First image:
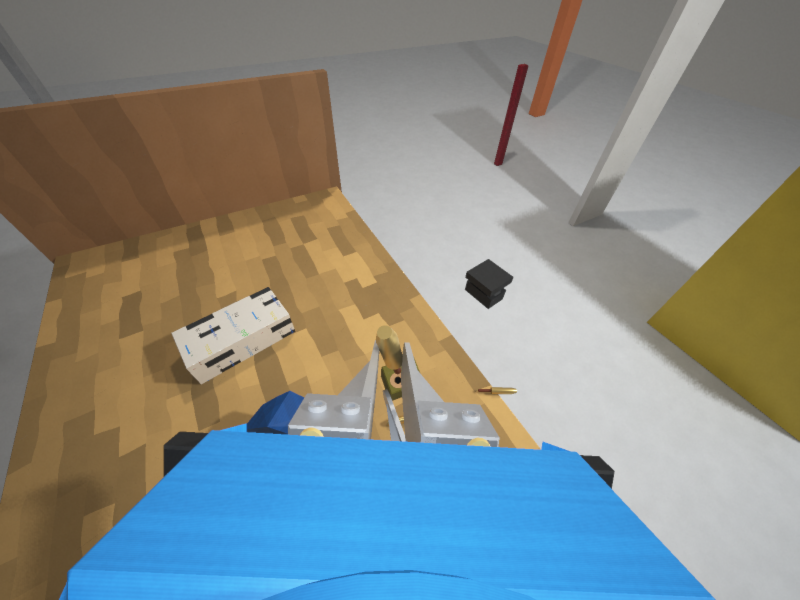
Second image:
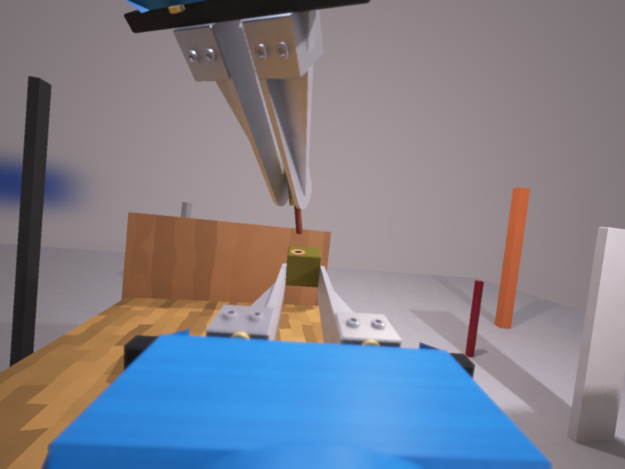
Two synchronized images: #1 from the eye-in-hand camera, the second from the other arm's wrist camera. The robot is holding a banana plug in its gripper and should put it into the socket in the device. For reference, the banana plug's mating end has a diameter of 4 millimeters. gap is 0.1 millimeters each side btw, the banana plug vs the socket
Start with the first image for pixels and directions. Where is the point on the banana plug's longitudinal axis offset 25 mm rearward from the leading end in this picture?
[392, 355]

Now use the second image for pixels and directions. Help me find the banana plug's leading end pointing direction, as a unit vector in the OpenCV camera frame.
[0.07, 0.98, 0.19]

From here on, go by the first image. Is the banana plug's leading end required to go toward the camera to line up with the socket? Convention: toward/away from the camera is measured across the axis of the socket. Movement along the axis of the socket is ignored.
yes

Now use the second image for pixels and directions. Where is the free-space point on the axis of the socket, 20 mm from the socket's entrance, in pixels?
[300, 220]

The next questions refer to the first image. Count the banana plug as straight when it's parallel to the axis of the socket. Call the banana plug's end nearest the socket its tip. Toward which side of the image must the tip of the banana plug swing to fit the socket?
Left

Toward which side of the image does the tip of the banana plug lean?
Right

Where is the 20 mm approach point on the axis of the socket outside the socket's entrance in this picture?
[400, 369]

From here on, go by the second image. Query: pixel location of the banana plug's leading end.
[299, 233]

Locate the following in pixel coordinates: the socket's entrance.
[298, 251]

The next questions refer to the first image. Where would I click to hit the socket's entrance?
[397, 380]

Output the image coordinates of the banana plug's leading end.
[397, 371]

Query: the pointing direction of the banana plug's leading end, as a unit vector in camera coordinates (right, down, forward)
[0.10, 0.51, 0.86]

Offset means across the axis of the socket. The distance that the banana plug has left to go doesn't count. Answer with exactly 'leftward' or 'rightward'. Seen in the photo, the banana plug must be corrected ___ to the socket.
rightward

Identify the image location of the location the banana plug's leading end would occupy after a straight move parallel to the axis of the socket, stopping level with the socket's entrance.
[396, 376]

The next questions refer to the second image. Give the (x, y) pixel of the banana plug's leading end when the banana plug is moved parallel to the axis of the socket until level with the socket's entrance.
[298, 250]
